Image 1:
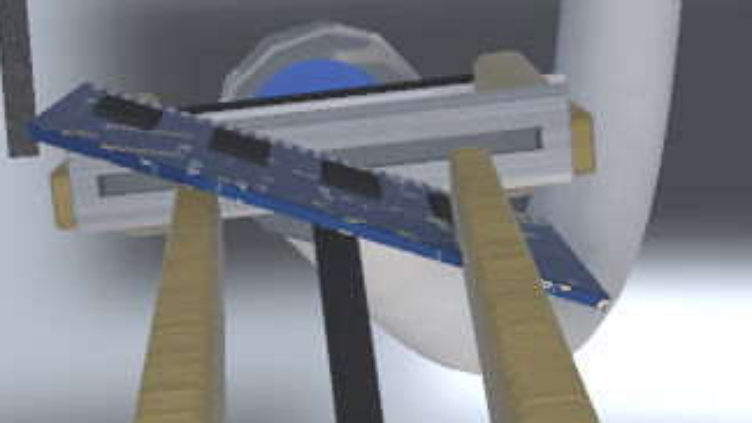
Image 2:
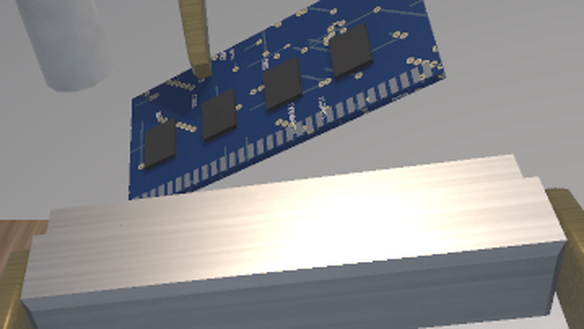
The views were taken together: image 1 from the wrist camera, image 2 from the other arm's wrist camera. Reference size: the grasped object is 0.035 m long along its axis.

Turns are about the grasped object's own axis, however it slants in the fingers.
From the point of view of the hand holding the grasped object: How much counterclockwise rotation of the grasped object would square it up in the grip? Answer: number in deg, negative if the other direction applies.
23
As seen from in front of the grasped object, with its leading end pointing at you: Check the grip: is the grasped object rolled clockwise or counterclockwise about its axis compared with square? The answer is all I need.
counterclockwise
